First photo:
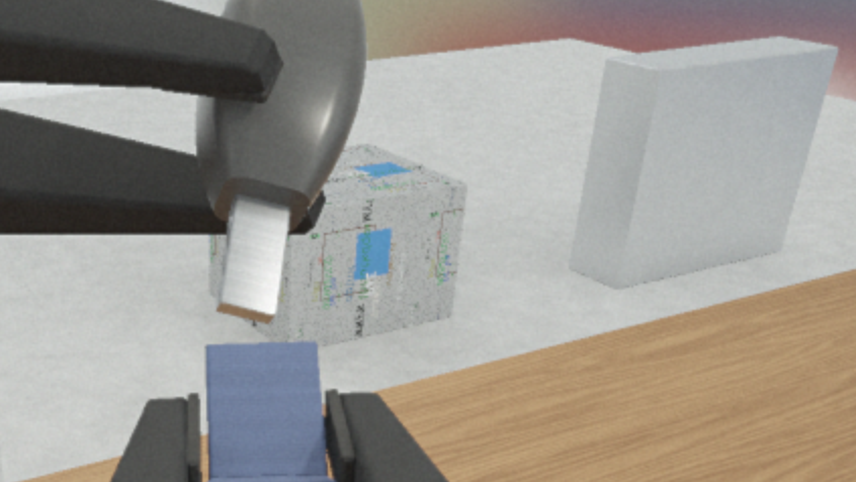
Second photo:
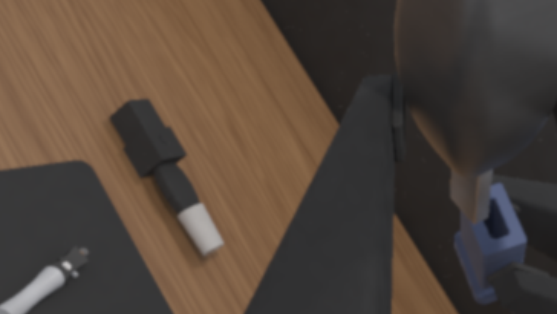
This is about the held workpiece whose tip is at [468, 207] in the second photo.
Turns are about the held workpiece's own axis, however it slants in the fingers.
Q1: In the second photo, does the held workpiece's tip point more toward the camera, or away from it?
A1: Away
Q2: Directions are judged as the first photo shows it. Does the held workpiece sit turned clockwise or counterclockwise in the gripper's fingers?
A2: Clockwise
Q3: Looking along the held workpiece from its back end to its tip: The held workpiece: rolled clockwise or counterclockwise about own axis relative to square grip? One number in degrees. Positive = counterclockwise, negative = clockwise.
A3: +30.9
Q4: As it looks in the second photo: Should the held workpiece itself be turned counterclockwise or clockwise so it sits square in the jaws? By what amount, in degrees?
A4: Clockwise, 30.9°
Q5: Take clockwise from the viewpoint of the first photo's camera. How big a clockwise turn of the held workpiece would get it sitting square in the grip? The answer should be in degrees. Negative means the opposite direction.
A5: -30.9
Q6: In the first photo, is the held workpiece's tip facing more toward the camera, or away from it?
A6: Toward
